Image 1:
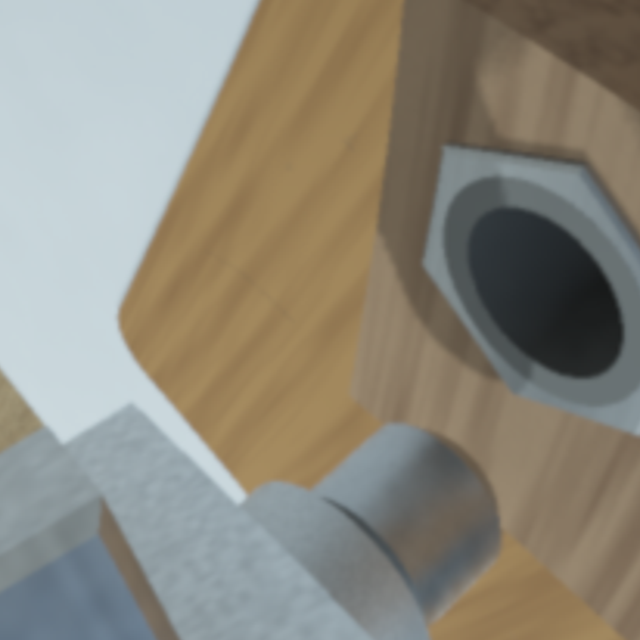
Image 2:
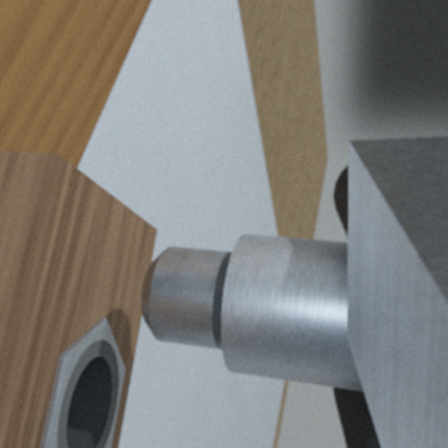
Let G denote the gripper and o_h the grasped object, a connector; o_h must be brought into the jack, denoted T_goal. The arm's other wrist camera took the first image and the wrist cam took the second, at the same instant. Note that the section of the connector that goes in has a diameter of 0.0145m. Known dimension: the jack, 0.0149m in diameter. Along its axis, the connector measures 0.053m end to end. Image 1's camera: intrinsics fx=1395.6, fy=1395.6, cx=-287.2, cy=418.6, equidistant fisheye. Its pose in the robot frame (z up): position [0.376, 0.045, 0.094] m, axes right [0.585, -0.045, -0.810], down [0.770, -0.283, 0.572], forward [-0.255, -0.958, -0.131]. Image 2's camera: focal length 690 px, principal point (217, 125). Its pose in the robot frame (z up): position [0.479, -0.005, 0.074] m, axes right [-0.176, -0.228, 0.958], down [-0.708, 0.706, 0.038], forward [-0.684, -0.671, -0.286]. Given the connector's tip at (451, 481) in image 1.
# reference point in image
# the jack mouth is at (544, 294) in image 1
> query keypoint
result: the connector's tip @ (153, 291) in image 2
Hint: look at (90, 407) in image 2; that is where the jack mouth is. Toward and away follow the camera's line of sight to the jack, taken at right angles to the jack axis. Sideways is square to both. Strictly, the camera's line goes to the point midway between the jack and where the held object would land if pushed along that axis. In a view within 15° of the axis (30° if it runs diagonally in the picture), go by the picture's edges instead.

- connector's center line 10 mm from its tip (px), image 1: (372, 556)
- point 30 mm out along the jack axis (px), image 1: (272, 543)
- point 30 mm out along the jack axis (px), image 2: (286, 441)
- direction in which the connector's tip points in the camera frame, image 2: [-0.96, -0.04, 0.29]
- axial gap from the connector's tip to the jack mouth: 6.9 mm
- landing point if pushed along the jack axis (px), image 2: (113, 286)
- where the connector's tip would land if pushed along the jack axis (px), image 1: (502, 432)

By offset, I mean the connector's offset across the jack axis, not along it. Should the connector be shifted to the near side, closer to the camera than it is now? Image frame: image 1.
Yes

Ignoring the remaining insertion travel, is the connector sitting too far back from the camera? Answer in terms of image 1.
Yes.

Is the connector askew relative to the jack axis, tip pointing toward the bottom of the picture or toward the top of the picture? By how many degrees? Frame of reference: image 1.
0.0°
